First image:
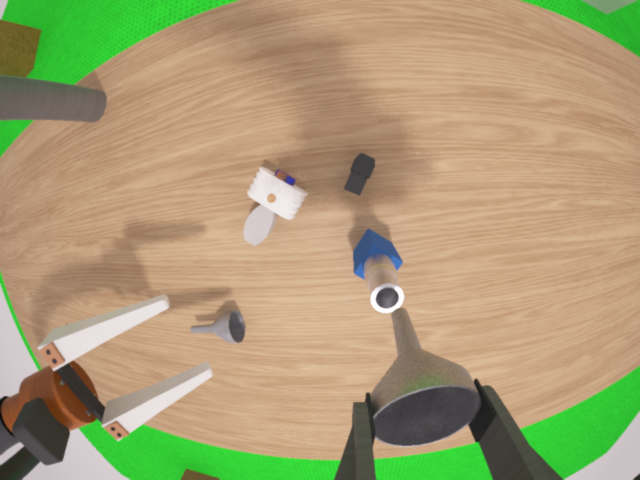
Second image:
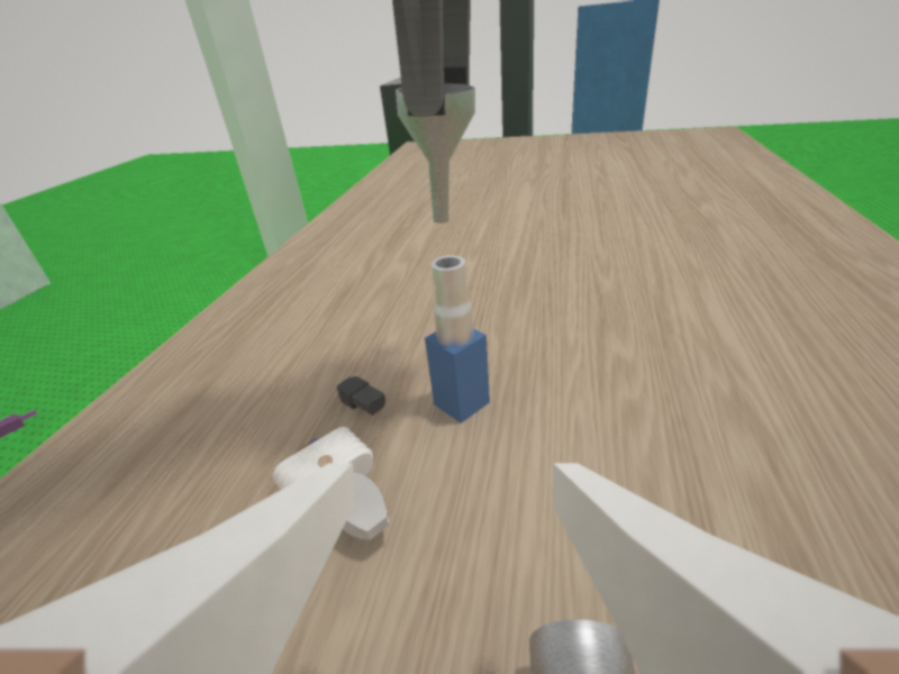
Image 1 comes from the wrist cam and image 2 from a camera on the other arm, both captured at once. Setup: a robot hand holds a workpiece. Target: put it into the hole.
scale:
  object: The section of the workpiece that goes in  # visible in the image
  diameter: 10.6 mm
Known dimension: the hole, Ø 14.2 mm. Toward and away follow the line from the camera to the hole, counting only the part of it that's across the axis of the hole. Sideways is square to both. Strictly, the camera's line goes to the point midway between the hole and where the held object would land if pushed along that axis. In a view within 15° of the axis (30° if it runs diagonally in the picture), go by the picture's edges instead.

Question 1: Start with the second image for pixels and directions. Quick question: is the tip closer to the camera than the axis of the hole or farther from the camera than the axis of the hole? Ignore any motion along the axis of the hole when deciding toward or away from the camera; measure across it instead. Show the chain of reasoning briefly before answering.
The second image: tip at [440, 220], hole at [448, 262]
The first image: tip at [399, 314], hole at [387, 298]
Let g be the gap along the axis, d the offset away from the second image's camera, and s the offset to the right in the second image
s ≈ -1.6 mm
In the second image it looks 22.4 mm out along the axis: 0.91 g + 0.42 d = 22.4
In the first image it looks 3.7 mm across the axis (right is positive): 1.0 d + 0.02 s = 3.7
Solving: g = 22.9 mm, d = 3.7 mm
So: farther
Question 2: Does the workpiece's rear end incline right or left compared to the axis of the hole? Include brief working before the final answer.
Tip at [440, 220]
30 mm back along its center line: [438, 162]
If it were straight, that would be at [435, 162]
The difference has a component of 3.5 px right
At about 2.02 px/mm, that's 3.5 / 2.02 = 1.7 mm
Its rear end leans asin(1.7 / 30) = 3° that way, so its tip points left
So: right
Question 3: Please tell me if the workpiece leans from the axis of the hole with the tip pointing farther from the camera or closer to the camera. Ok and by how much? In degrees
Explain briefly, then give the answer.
If it were straight, the workpiece would be seen about 70° from end-on
It's seen about 69° from end-on
Its rear end leans 70 - 69 = 1° closer to the camera, so its tip points farther from the camera
So: 1° farther
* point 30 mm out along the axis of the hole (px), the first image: [395, 327]
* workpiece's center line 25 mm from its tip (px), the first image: [408, 347]
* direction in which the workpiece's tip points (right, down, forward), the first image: [0.07, -0.31, 0.95]
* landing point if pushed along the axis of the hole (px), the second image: [444, 260]
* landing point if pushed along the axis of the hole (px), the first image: [392, 294]
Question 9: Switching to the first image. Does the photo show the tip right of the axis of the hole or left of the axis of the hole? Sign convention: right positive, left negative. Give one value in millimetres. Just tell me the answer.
3.7
